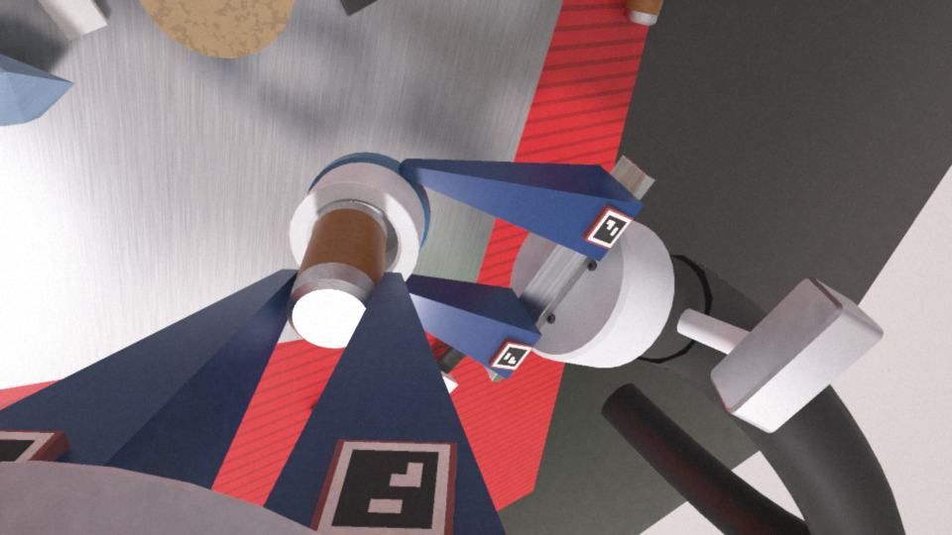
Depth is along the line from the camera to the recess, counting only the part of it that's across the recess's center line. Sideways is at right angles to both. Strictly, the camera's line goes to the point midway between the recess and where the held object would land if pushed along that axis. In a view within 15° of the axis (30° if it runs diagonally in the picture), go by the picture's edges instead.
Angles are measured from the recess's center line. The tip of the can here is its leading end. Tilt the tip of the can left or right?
Right

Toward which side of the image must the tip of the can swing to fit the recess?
Right

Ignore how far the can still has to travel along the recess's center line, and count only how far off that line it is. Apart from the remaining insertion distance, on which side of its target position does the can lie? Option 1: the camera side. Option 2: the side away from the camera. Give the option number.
1

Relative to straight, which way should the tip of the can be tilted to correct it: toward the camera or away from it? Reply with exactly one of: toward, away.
away

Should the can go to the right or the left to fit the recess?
It should go to the right.

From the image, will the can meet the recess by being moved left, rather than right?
No

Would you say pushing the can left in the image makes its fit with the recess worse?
Yes
